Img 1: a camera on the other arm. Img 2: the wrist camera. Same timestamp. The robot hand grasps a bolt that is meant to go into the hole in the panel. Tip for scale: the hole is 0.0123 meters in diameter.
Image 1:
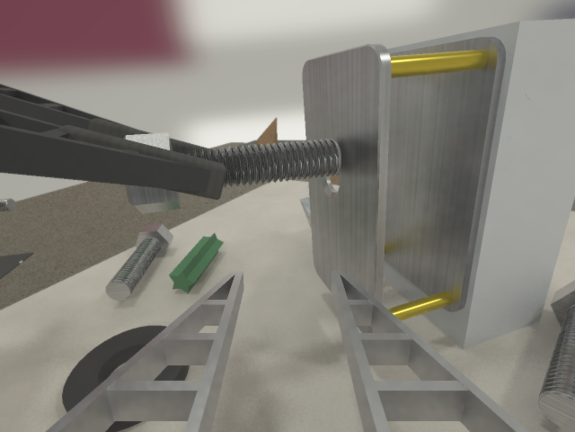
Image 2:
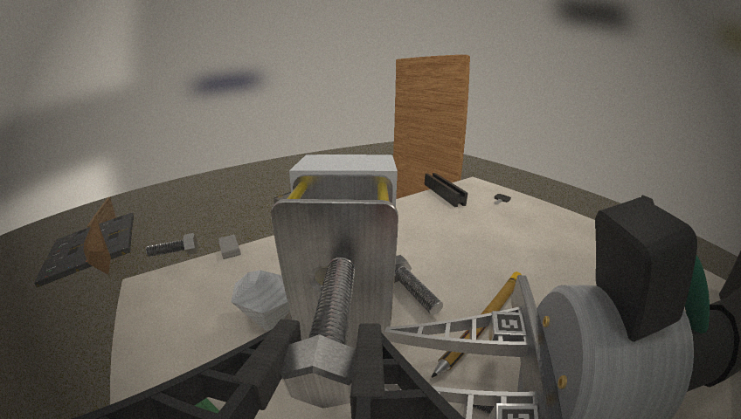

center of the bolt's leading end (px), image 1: (333, 157)
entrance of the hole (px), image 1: (328, 175)
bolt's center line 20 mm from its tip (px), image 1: (273, 162)
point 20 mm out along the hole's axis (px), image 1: (274, 185)
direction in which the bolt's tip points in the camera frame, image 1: [0.95, -0.14, 0.27]
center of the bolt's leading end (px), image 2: (341, 268)
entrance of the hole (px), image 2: (326, 280)
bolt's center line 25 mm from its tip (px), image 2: (334, 306)
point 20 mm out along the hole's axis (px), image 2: (319, 311)
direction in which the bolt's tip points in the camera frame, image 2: [0.00, -0.34, 0.94]
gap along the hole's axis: 1.4 mm
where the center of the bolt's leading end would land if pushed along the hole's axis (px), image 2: (341, 266)
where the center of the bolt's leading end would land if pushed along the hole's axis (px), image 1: (337, 156)

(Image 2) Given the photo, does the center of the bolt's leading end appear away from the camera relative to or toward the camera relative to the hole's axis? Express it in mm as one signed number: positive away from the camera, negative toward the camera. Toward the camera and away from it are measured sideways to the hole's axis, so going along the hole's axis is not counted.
-9.7

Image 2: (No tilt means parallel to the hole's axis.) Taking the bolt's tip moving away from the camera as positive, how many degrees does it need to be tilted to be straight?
-3°

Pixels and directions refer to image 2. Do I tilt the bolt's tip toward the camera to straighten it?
Yes.
